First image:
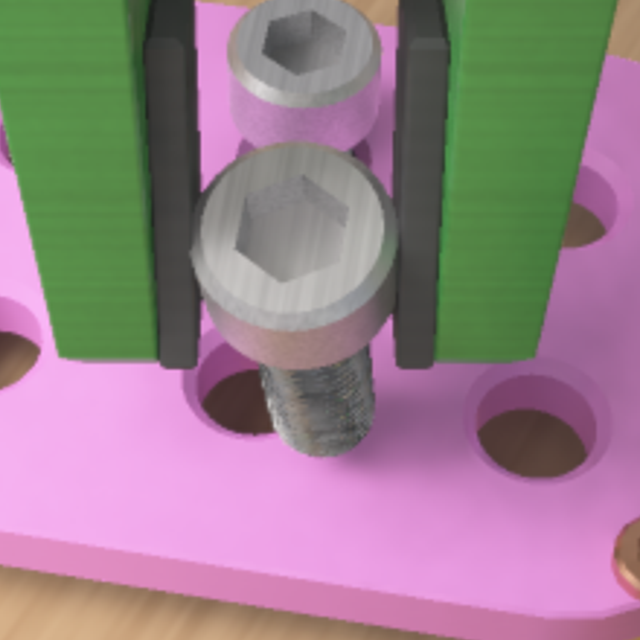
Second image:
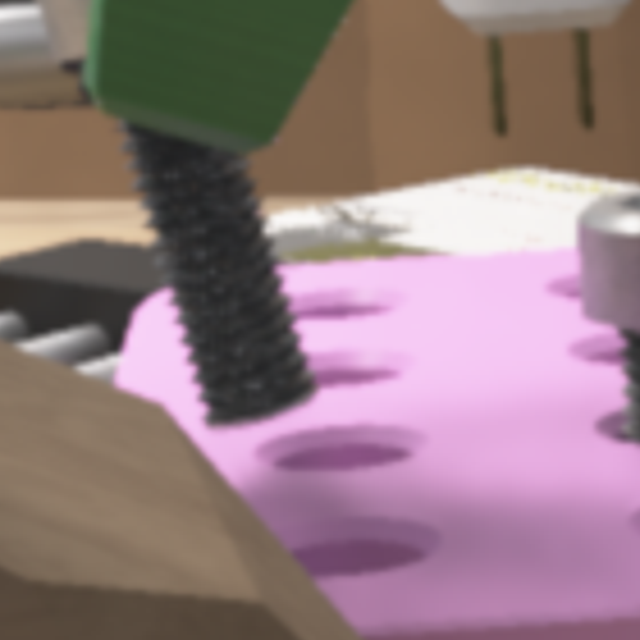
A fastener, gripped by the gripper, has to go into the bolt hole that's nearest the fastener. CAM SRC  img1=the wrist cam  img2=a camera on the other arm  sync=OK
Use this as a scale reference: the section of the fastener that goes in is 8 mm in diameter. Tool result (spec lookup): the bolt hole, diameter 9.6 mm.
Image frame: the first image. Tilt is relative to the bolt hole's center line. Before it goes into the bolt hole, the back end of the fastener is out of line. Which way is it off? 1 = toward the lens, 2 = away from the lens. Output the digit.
1
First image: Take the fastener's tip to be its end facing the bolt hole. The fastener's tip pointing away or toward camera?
away
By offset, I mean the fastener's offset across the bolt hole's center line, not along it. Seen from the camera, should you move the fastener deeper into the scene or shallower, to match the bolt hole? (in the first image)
Deeper
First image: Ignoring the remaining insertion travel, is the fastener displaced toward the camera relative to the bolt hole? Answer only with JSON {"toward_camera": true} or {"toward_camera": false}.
{"toward_camera": true}
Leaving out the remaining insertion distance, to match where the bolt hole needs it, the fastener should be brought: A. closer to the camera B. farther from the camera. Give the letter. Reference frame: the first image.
B
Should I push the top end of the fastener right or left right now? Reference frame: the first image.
Right
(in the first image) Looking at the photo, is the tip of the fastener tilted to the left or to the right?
To the right.
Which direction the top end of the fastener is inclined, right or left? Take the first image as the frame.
It is inclined to the left.
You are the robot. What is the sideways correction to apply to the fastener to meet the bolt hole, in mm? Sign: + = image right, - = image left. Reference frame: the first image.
-5.3 mm
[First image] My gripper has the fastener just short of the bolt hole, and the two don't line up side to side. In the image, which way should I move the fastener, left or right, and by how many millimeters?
Left, 5.3 mm
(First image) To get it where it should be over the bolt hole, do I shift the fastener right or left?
left
